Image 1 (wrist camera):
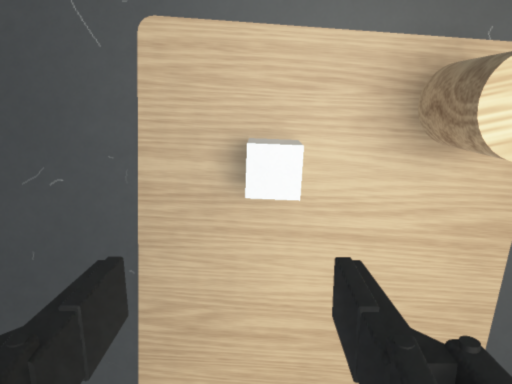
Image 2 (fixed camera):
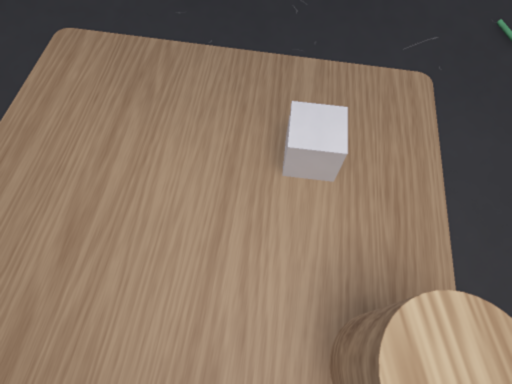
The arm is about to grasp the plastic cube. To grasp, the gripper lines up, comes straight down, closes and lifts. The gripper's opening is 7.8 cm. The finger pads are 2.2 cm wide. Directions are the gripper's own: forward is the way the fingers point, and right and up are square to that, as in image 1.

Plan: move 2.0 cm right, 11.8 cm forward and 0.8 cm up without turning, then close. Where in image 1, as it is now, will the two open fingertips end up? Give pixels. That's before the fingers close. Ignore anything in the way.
(214, 192) and (330, 192)

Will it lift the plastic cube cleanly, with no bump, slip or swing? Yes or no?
Yes
